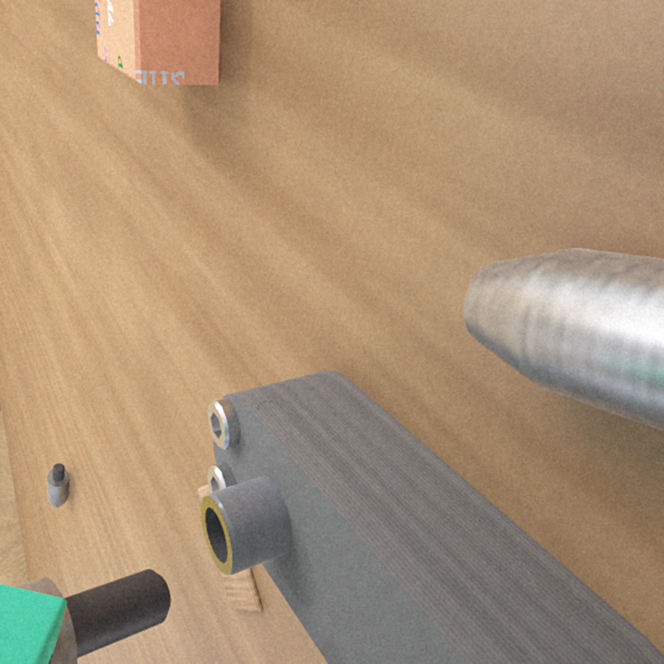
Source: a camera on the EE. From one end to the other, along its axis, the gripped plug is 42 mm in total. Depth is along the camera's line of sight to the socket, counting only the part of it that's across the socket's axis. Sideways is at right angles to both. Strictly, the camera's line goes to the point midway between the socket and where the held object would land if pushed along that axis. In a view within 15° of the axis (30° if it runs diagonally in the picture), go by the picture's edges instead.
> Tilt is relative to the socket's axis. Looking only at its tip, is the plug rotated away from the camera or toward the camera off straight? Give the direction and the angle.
Away from the camera, 14.6°
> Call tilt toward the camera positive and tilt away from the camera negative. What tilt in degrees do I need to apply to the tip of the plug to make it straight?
+14.6°
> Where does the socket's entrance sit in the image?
(216, 534)
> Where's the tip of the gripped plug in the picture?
(161, 593)
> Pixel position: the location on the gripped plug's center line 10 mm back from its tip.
(64, 630)
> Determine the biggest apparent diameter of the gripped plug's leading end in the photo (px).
39
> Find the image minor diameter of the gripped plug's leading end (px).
17
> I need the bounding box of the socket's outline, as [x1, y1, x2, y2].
[205, 507, 227, 563]
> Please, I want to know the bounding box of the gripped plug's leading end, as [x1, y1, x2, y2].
[151, 574, 170, 612]
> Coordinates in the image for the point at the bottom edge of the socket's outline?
(224, 563)
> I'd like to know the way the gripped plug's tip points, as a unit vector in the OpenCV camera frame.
[0.72, -0.07, 0.69]
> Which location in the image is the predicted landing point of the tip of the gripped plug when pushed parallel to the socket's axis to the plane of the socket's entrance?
(225, 568)
